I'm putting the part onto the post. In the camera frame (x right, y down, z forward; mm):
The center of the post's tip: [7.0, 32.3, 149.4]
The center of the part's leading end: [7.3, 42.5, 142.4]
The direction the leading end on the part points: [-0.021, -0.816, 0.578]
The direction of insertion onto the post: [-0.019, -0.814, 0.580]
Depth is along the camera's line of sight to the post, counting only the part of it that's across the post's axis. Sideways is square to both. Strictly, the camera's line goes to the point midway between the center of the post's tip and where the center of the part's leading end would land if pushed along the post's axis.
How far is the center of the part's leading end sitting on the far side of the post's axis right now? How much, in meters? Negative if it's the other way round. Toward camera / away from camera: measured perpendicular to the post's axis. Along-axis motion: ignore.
0.000

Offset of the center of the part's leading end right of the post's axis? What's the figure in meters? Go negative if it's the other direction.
0.000

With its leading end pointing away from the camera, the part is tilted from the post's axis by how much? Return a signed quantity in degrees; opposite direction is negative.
0
